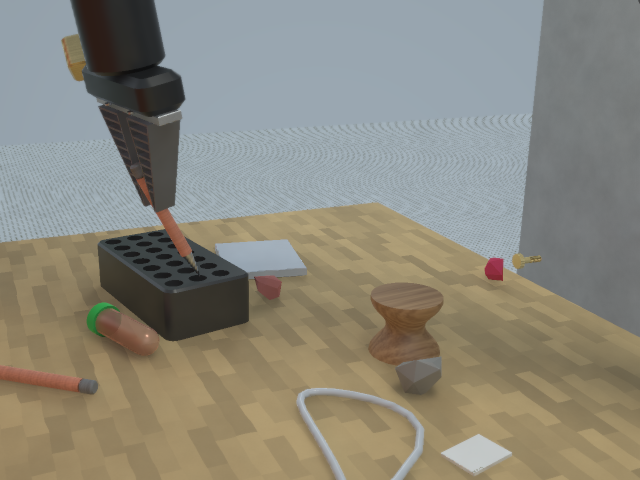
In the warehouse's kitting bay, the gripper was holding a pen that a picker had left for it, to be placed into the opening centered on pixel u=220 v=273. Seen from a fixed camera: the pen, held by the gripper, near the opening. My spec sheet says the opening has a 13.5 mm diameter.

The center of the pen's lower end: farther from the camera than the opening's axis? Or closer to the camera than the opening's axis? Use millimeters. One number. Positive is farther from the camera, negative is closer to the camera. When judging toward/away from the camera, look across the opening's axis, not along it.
-6
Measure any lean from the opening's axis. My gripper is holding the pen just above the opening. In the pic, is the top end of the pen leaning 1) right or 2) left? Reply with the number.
2
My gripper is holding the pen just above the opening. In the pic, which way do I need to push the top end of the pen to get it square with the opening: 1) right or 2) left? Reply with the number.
1
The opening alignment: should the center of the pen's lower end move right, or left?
right
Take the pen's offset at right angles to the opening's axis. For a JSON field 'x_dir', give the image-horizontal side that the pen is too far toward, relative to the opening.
left
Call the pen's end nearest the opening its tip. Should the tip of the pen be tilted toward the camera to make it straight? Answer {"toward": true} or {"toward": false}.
{"toward": true}
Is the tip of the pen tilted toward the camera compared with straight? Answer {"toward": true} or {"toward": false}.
{"toward": false}
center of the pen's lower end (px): (200,276)
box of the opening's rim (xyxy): [211, 270, 229, 276]
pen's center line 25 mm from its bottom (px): (184,249)
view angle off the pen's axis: 68 degrees
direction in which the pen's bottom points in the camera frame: [0.40, 0.82, 0.41]
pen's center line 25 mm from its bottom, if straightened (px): (199,244)
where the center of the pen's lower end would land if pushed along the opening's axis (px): (200,276)
